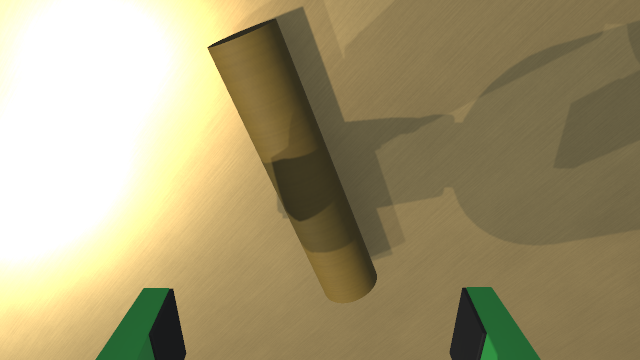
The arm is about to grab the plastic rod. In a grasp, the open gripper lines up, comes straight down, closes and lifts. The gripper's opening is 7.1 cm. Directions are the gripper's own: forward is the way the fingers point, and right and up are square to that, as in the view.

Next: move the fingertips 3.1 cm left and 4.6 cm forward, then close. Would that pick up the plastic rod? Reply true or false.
false

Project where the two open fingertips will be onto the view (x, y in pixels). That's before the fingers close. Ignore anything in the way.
(131, 226) and (331, 225)

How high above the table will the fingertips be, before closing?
1.0 cm

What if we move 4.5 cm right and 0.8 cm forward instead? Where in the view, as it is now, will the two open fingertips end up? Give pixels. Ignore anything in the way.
(351, 300) and (608, 299)

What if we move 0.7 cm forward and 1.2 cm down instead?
(193, 335) and (442, 334)
